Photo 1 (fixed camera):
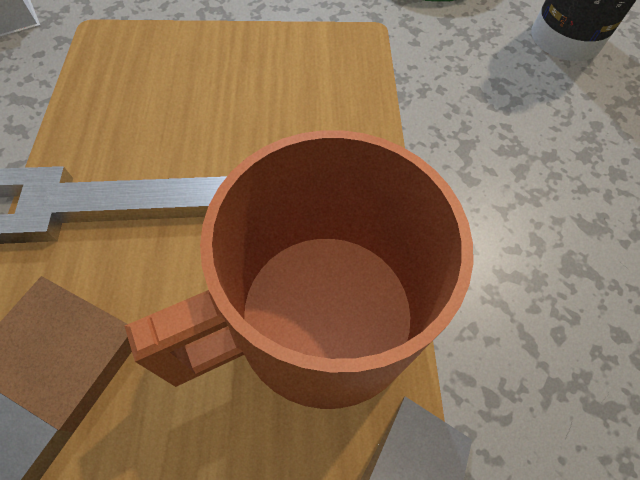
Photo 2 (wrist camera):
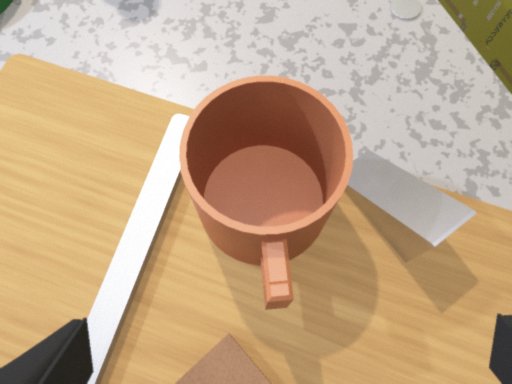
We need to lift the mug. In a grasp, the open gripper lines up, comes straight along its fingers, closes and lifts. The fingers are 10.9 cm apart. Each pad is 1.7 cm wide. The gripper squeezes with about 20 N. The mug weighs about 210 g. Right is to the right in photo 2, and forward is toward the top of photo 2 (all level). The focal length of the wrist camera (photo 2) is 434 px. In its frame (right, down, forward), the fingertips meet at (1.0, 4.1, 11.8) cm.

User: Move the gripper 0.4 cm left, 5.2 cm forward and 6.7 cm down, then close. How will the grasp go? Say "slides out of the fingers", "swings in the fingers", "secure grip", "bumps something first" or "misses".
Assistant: slides out of the fingers

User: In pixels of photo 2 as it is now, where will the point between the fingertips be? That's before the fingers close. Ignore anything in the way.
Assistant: (268, 223)

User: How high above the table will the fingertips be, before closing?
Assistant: 7.4 cm

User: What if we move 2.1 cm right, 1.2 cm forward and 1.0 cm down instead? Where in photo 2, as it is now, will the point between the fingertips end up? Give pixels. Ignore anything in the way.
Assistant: (359, 300)

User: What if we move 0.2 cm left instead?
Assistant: (285, 342)

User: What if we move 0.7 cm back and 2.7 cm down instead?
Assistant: (286, 365)

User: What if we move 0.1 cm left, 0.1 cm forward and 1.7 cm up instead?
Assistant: (294, 338)

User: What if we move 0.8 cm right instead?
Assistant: (321, 342)

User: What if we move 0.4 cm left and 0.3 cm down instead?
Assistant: (277, 342)
